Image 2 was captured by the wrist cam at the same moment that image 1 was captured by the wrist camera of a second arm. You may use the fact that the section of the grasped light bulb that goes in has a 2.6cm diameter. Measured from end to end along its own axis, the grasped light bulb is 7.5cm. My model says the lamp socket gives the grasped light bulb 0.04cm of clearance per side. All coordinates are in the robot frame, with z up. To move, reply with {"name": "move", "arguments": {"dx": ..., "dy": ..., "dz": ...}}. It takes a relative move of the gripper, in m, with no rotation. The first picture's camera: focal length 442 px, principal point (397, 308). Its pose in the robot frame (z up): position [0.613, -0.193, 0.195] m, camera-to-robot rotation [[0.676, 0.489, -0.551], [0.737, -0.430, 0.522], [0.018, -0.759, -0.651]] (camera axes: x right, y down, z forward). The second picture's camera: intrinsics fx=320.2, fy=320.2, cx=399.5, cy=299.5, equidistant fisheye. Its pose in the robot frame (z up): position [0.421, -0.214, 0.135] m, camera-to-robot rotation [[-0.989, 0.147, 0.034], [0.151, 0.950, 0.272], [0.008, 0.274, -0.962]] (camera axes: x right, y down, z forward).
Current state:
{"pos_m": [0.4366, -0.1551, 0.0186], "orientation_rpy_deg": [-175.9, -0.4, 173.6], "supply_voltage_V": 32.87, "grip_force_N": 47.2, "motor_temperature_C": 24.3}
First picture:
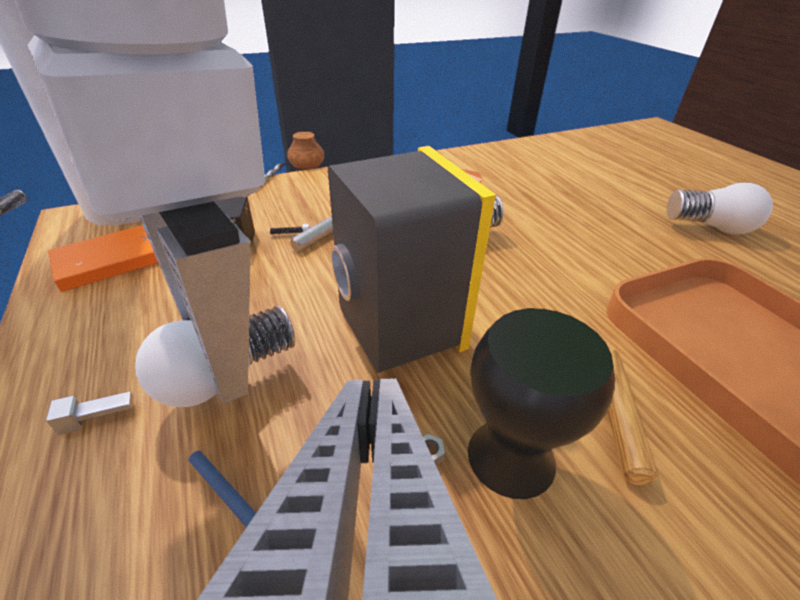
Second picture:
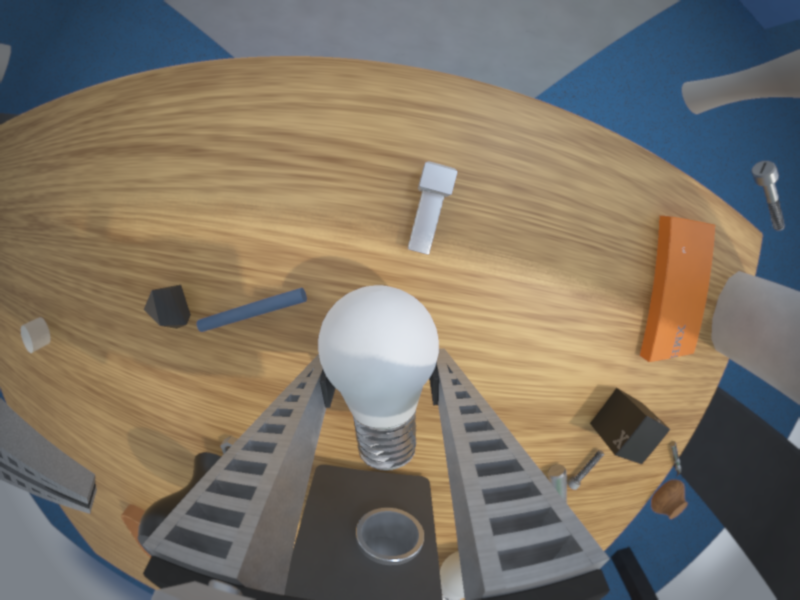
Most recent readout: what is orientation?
[-175.9, -0.4, 173.6]
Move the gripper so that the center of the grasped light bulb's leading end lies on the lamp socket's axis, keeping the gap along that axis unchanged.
{"name": "move", "arguments": {"dx": -0.0060, "dy": 0.0018, "dz": 0.0217}}
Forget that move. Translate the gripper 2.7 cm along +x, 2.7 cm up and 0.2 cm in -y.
{"name": "move", "arguments": {"dx": 0.0270, "dy": -0.0020, "dz": 0.0270}}
